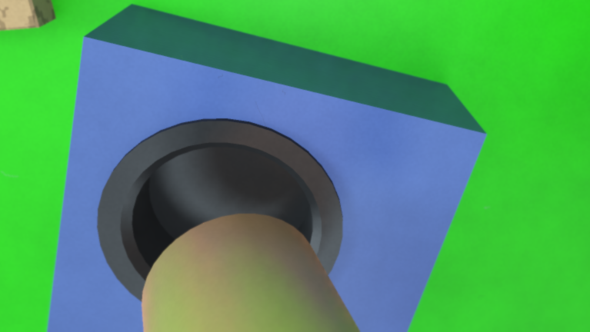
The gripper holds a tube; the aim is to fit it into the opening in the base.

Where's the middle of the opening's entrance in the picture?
(223, 232)
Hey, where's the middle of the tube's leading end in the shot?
(234, 291)
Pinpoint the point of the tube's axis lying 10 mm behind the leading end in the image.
(244, 321)
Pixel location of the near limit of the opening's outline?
(236, 152)
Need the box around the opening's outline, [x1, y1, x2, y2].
[129, 151, 312, 304]
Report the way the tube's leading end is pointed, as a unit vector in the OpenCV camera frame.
[-0.37, -0.34, 0.86]
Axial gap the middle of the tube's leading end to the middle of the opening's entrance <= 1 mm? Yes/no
No
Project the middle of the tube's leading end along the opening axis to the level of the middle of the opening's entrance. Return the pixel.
(239, 257)
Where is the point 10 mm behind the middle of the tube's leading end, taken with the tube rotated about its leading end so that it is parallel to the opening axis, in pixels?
(229, 323)
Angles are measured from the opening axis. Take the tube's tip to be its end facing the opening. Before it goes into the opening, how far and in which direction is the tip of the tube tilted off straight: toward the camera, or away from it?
4° away from the camera
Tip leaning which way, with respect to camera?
Away from the camera.
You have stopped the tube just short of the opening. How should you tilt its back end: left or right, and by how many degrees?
Left, 16°
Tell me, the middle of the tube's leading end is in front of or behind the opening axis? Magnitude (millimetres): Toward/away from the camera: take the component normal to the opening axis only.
Behind, 6 mm
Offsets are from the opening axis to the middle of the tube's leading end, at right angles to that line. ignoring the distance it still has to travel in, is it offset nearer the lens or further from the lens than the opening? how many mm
further from the lens, 6 mm
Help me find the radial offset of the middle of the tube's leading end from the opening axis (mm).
8 mm
